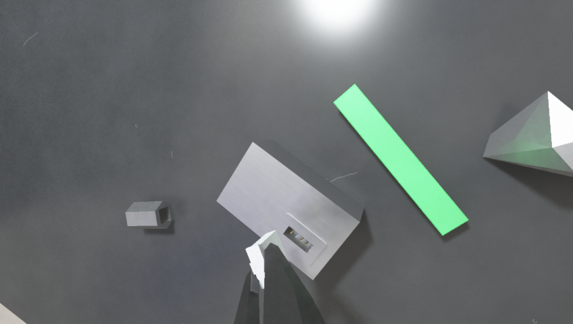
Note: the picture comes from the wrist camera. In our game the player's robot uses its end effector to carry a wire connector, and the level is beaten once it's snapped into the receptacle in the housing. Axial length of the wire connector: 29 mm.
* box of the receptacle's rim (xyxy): [282, 225, 313, 253]
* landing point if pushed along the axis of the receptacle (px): (292, 231)
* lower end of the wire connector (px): (277, 247)
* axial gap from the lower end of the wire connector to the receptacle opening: 29 mm
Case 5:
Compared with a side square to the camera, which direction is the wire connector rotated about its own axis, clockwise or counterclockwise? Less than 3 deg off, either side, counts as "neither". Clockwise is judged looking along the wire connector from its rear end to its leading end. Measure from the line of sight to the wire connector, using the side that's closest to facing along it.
clockwise
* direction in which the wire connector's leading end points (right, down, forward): [0.29, -0.08, 0.95]
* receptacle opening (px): (297, 239)
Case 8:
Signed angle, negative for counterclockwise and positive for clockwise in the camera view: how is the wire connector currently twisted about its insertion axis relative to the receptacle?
32°
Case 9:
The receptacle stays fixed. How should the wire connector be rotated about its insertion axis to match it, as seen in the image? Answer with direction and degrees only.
counterclockwise 32 degrees
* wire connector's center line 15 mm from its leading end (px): (269, 256)
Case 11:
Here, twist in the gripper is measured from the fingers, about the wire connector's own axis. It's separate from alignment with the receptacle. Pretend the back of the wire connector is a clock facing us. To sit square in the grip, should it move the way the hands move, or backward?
It should move backward, 32°.
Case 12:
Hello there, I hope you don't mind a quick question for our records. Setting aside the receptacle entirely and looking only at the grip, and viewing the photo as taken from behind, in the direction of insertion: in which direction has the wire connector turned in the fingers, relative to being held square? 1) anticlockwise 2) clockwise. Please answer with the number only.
2
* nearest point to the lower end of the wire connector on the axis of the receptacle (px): (284, 257)
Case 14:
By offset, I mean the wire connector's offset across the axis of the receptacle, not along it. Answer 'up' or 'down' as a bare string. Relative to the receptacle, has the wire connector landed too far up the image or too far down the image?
up
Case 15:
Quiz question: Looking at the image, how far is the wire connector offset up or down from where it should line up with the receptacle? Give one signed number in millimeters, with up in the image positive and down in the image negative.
+5 mm
